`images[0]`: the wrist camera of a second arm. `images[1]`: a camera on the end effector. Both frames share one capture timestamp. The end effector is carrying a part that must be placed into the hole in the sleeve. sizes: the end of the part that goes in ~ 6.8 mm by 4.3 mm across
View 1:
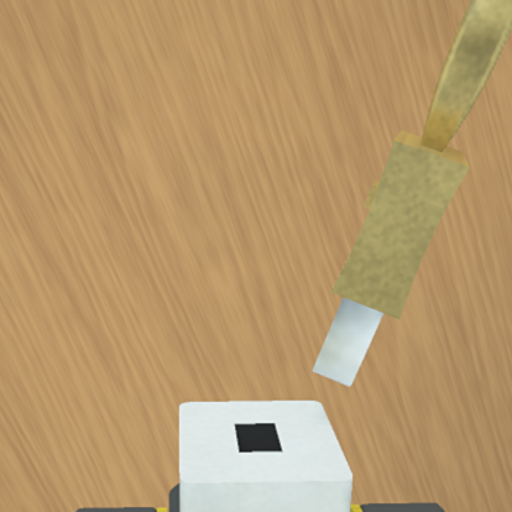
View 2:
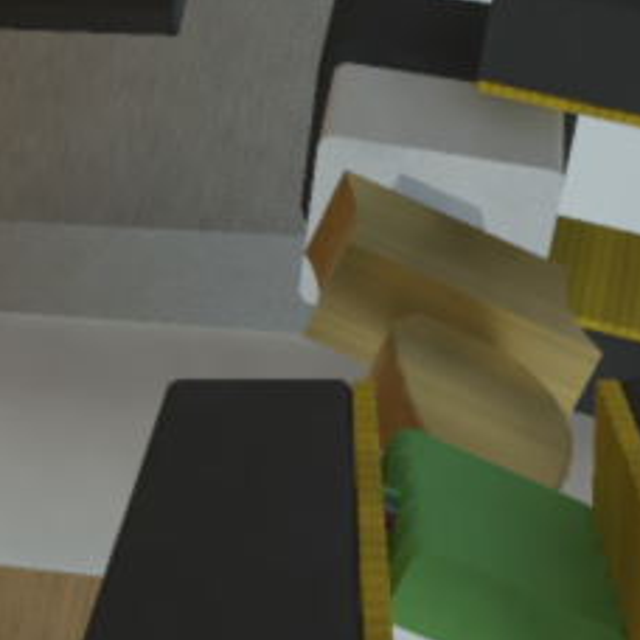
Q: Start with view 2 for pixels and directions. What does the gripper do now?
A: Swing the part's rear end 6 degrees left and 18 degrees to the far side, pivoting on its tip. Twist it 18 degrees counterclockwise, as seen from its rear end. Shift the part 8 mm to the far side. Then slide it straight in.

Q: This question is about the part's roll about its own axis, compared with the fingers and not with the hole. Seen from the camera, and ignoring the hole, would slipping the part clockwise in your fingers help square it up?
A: No
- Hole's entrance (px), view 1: [257, 437]
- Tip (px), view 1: [334, 368]
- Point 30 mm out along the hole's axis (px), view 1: [263, 164]
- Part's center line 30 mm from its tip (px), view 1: [452, 97]
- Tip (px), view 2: [427, 213]
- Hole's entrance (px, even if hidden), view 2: [427, 239]
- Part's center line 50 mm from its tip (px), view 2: [492, 551]
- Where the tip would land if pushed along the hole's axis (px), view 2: [433, 155]
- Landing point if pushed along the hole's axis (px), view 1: [331, 433]

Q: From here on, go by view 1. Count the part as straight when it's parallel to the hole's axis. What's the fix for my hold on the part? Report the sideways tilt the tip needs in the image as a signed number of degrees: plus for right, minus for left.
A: 19°
